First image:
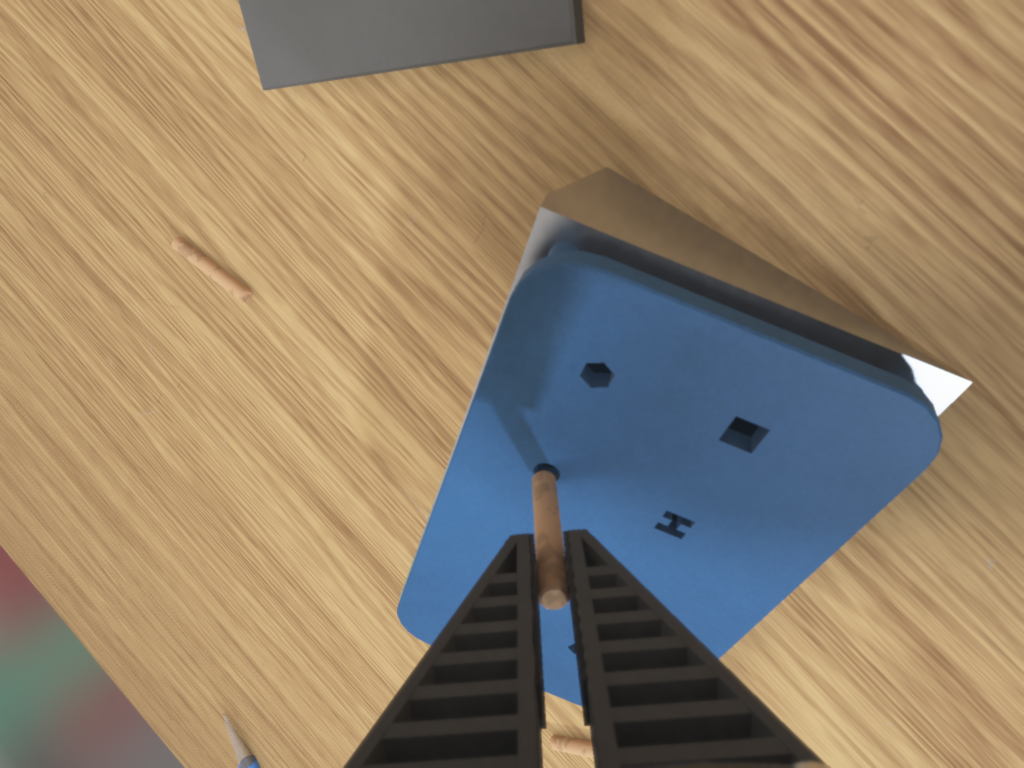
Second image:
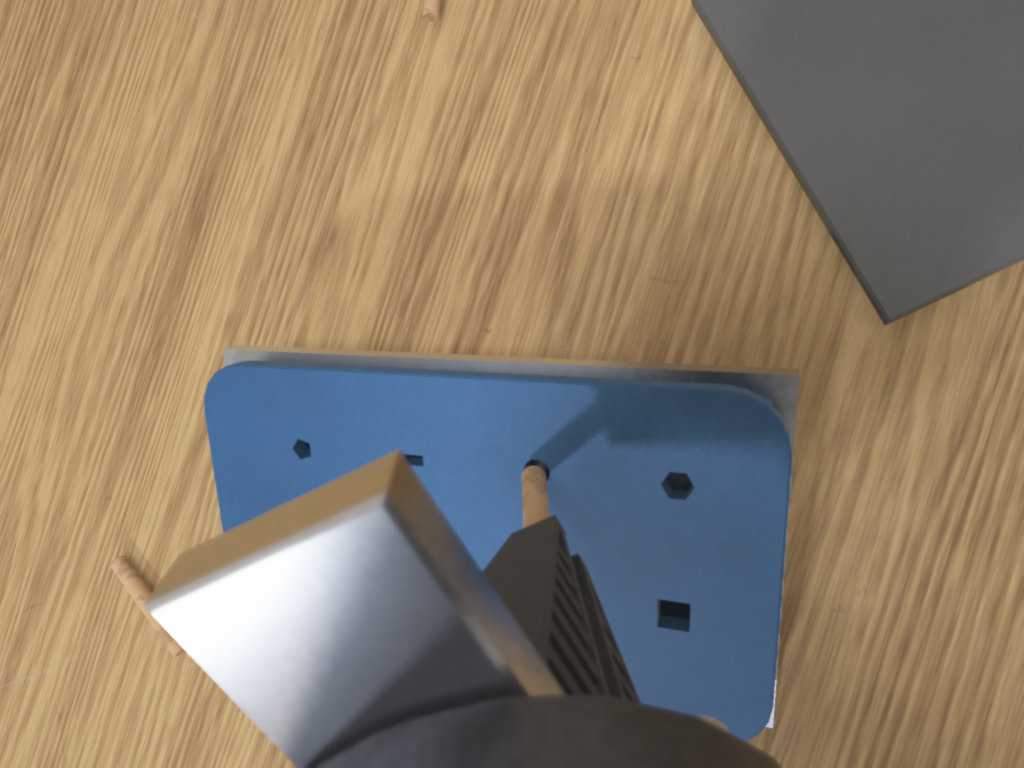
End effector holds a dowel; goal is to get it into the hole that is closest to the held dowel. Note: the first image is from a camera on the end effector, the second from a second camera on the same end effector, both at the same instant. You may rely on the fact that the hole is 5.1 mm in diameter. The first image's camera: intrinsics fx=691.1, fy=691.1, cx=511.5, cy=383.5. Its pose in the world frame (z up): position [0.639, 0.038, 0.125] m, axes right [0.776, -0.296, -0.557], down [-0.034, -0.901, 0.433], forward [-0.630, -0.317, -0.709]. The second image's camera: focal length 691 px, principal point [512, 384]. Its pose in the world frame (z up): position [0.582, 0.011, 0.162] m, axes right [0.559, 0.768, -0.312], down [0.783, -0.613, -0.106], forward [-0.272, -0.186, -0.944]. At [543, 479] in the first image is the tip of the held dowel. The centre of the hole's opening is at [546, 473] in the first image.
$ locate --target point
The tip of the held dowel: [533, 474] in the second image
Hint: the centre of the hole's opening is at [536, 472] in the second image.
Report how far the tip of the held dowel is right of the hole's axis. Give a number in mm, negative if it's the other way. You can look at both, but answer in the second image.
-0.1

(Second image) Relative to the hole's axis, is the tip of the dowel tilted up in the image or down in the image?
up

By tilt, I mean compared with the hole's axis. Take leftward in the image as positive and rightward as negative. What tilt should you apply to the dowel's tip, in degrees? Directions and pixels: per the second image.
-19°

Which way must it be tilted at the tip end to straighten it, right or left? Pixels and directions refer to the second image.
right

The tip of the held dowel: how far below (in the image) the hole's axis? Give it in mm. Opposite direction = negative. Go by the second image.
-0.2

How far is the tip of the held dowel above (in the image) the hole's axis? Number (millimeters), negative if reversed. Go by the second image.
0.2
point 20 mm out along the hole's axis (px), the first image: [521, 559]
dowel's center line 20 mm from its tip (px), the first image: [549, 547]
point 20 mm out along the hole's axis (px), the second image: [500, 518]
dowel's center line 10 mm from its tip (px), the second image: [535, 505]
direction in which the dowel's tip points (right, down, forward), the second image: [0.00, -0.40, 0.92]
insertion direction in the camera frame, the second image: [0.32, -0.25, 0.91]
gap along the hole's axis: 1.8 mm
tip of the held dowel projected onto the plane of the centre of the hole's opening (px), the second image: [536, 471]
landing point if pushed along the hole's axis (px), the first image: [545, 473]

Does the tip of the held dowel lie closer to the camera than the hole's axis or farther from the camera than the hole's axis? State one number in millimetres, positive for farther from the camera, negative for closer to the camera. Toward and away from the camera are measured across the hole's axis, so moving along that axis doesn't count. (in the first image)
0.0
